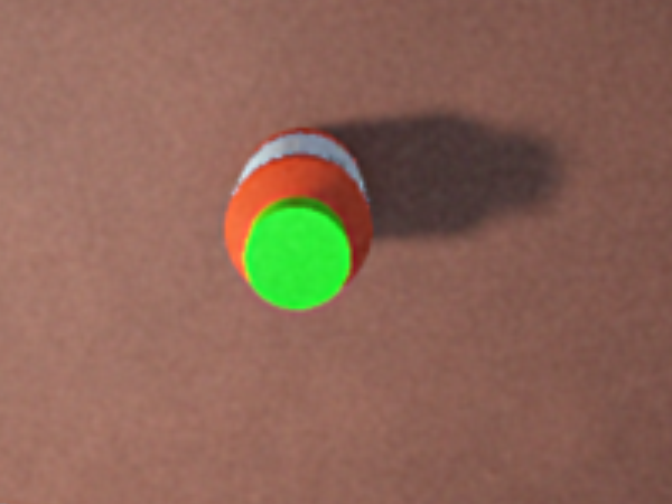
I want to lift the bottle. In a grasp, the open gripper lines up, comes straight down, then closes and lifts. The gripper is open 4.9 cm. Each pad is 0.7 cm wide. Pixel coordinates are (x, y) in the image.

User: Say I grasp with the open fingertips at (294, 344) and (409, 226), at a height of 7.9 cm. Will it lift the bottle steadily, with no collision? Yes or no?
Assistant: No
